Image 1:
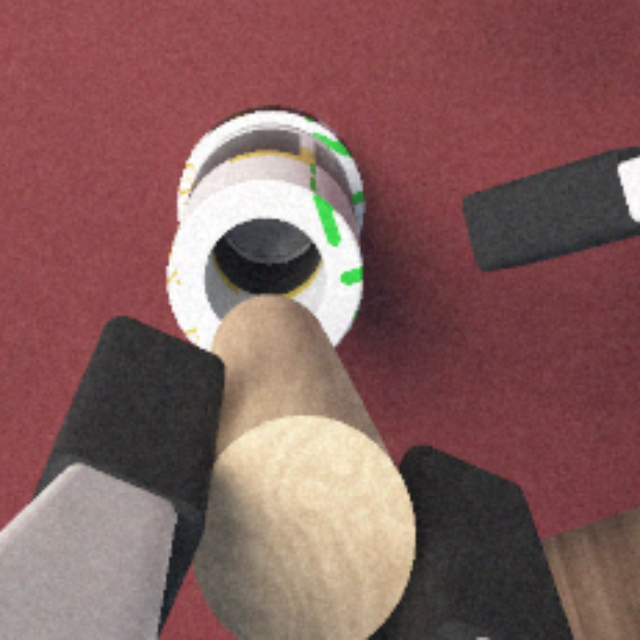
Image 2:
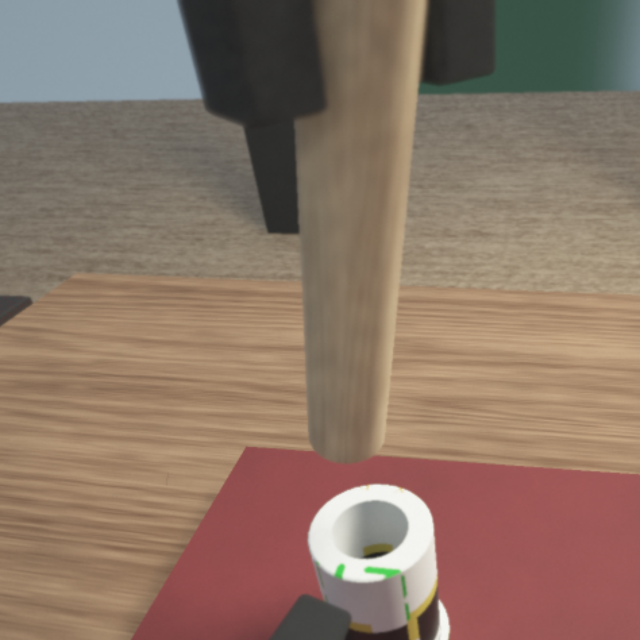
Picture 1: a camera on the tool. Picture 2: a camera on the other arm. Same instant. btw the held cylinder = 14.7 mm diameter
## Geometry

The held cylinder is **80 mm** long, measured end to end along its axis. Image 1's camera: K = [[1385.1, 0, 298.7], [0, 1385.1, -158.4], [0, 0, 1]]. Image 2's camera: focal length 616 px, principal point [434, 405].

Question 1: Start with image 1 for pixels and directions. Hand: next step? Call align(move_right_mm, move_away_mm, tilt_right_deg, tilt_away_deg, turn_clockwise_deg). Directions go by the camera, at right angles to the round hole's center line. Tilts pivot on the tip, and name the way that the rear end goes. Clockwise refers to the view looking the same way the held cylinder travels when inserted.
align(-1.3, -0.5, -2, 13, 0)
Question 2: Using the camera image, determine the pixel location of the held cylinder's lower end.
[270, 358]
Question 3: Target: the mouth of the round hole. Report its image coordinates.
[265, 278]
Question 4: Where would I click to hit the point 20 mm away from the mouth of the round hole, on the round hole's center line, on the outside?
[261, 328]
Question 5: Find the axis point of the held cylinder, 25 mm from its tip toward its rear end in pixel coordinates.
[276, 392]
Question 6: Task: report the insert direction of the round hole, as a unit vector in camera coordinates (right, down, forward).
[0.00, 0.00, 1.00]
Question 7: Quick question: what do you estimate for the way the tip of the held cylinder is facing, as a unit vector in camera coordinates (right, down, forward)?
[-0.05, 0.22, 0.97]
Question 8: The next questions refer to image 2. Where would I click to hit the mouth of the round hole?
[370, 528]
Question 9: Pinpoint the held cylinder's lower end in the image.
[346, 433]
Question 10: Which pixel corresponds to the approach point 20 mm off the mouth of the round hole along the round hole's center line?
[358, 463]
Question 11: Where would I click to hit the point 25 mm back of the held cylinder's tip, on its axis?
[349, 335]
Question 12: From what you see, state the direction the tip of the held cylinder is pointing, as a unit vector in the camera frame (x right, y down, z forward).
[-0.12, 0.69, 0.72]
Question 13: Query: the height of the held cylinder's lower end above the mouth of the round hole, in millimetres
28.7
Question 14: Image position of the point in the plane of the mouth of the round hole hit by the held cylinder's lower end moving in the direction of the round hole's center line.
[365, 531]
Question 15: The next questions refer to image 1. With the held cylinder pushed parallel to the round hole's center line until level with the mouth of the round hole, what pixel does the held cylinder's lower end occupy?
[274, 283]
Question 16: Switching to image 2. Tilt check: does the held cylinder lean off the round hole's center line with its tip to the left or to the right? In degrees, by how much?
8 degrees left
